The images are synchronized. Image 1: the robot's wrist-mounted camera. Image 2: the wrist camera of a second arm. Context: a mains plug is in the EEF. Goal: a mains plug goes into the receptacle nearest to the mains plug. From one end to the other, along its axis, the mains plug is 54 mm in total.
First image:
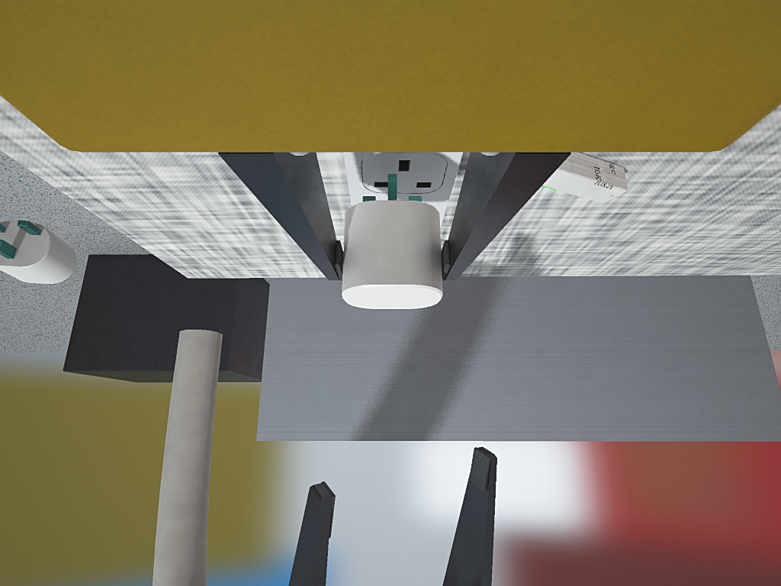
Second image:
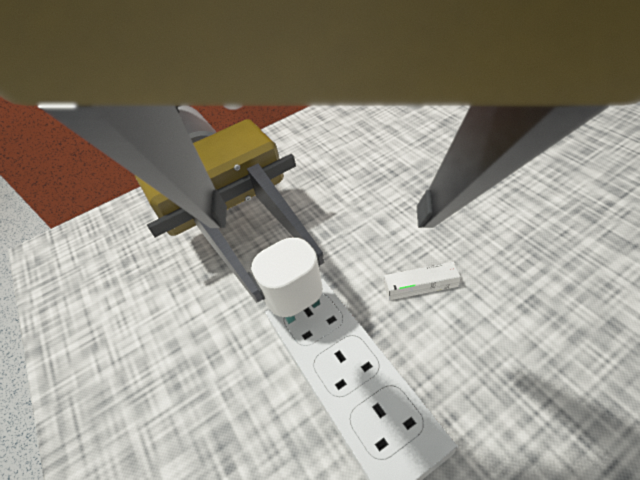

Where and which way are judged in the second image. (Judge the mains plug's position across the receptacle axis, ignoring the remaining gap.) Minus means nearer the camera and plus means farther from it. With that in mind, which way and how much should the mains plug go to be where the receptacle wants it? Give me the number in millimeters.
-8.3 mm
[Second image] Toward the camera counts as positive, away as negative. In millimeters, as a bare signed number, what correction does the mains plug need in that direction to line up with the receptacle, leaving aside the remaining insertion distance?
8.3
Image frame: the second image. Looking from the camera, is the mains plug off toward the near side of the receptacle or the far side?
Far side
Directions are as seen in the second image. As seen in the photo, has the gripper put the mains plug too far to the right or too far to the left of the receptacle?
It has put it too far to the left.
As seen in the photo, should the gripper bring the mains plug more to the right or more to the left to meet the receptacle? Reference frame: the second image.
It should bring it more to the right.
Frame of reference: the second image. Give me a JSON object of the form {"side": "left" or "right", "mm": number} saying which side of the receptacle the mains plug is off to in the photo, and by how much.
{"side": "left", "mm": 8.6}
